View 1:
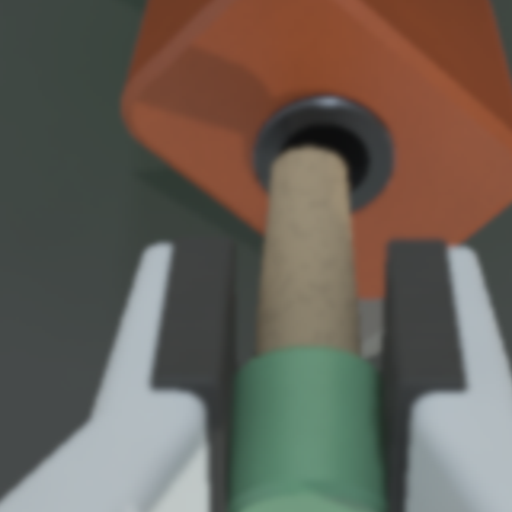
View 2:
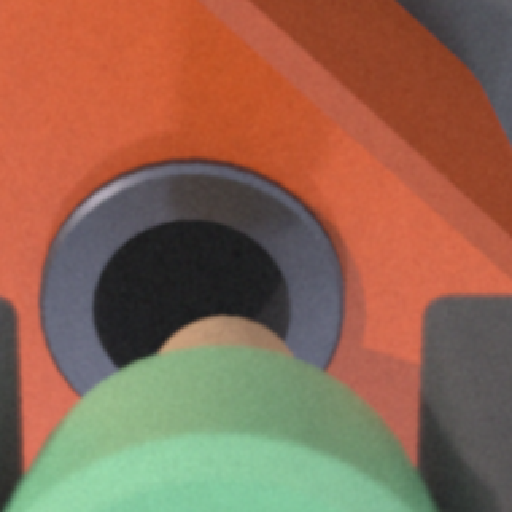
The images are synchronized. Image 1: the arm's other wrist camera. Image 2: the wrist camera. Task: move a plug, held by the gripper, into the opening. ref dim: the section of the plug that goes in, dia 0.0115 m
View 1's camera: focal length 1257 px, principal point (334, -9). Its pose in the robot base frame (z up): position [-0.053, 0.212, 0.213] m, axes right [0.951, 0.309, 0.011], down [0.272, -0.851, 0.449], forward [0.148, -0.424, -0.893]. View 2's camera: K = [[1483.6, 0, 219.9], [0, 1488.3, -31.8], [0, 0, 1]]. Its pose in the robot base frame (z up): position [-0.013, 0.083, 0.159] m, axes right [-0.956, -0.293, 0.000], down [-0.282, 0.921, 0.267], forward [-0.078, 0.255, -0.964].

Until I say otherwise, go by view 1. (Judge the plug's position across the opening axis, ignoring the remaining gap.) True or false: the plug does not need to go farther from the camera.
False

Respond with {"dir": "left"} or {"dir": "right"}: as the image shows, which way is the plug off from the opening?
{"dir": "left"}

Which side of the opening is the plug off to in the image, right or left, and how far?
Left, 2 mm

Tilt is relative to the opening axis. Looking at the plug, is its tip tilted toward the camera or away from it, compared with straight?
toward

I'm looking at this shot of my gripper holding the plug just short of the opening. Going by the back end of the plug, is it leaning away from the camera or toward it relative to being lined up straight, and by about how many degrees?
Away from the camera, 19°
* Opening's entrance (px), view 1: (324, 161)
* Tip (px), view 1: (308, 171)
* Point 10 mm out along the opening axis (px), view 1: (324, 209)
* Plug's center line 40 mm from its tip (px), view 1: (308, 495)
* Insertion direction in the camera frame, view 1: [-0.01, -0.45, 0.89]
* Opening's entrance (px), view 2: (191, 310)
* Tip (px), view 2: (225, 397)
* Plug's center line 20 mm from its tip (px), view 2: (223, 500)
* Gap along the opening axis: 6 mm
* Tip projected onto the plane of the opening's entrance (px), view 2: (225, 347)
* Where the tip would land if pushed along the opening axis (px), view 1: (309, 146)
